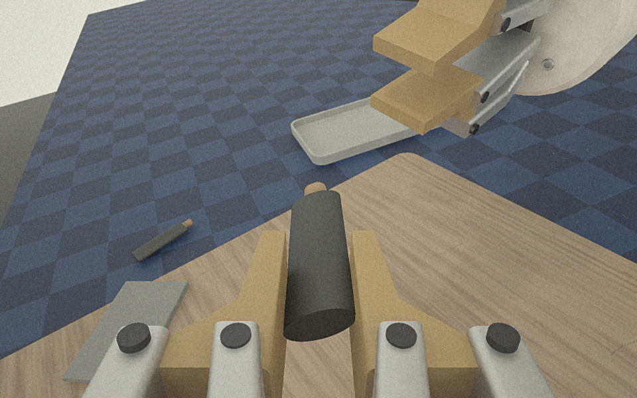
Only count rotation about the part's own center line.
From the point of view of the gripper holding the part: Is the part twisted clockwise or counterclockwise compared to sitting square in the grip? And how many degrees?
counterclockwise, 22°
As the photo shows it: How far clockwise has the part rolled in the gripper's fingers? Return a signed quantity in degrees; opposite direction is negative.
-22
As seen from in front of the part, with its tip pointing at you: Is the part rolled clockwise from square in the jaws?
yes
